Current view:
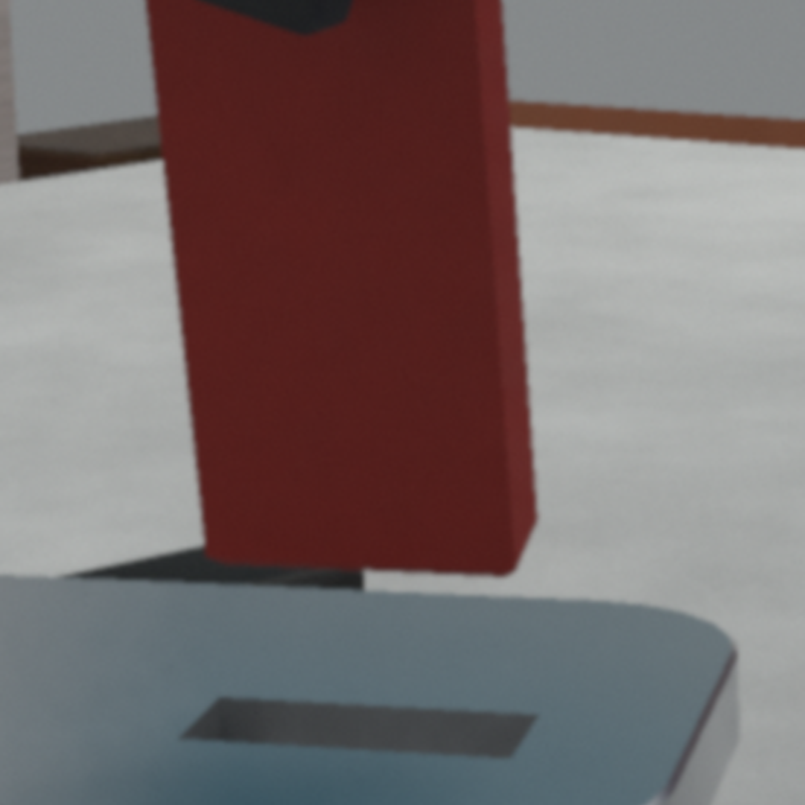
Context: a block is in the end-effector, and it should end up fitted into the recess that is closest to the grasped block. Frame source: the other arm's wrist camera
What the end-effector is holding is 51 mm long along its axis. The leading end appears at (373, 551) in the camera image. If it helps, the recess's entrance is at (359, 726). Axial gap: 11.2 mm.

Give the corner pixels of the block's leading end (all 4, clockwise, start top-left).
(248, 526), (521, 538), (504, 577), (224, 563)
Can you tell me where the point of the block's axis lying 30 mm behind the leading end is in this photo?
(331, 84)
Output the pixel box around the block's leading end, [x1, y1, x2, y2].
[224, 526, 521, 577]
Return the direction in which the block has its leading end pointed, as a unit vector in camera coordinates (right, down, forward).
[0.10, 0.94, 0.32]
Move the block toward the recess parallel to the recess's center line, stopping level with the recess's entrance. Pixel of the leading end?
(379, 728)
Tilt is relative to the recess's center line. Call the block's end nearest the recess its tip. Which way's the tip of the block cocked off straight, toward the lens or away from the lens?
Away
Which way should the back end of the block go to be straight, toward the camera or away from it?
Away from the camera, by 12°.
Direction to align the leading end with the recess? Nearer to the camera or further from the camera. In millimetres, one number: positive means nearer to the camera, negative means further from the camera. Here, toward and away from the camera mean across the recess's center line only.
-0.4
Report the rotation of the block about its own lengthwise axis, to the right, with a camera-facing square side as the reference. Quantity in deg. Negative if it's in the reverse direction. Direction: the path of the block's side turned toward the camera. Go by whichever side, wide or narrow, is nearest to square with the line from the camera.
-16
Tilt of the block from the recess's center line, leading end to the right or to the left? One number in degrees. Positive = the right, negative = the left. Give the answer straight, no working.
3
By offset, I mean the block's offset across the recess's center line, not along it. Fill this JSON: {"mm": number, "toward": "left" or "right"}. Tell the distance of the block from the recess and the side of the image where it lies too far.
{"mm": 1.2, "toward": "right"}
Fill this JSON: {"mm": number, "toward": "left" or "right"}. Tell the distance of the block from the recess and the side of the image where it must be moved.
{"mm": 1.2, "toward": "left"}
